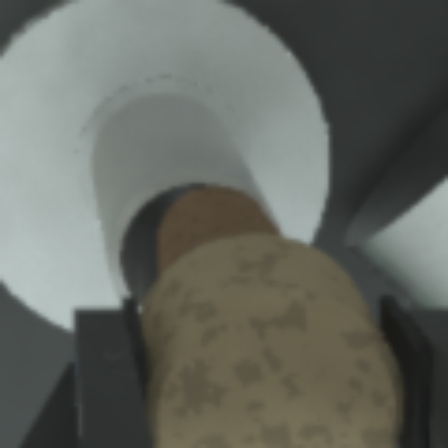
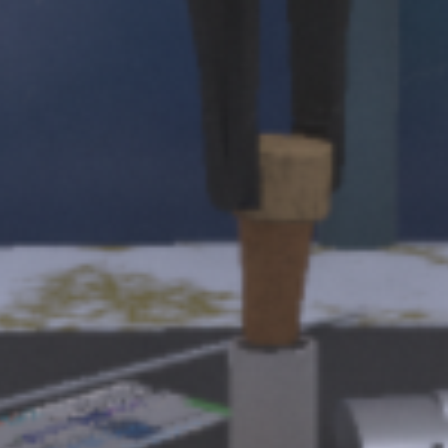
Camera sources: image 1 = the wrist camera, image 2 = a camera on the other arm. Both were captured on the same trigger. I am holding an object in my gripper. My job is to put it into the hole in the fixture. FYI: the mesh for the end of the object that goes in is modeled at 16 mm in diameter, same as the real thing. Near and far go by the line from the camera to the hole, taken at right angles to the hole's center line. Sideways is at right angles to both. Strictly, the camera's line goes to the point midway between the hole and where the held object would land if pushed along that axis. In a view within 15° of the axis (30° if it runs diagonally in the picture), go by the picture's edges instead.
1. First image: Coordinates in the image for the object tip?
(214, 239)
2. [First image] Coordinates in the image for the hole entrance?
(196, 257)
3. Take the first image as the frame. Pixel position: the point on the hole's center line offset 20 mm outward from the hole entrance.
(215, 313)
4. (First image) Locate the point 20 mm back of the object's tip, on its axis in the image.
(238, 308)
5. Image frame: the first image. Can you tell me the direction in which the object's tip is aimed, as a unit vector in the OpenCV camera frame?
[0.02, -0.31, 0.95]
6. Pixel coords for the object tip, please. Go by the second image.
(270, 337)
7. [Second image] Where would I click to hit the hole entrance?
(272, 343)
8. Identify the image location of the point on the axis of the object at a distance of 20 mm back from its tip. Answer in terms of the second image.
(275, 251)
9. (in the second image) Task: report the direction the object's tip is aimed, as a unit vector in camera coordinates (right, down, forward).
[-0.08, 0.95, 0.29]
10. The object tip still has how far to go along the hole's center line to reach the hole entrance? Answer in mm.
0.6 mm
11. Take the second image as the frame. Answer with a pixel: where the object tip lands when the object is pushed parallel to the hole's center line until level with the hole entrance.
(270, 340)
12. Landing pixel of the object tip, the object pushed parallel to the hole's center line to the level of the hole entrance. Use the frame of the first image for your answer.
(214, 238)
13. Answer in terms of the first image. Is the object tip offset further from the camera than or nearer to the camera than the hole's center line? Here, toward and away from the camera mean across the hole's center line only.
Nearer
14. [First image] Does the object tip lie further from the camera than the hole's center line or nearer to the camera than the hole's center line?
Nearer
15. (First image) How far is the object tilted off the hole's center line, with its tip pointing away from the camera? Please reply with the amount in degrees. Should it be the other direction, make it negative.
-4
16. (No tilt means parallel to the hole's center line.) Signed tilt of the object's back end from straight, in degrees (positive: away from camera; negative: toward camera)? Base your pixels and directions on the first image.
+4°
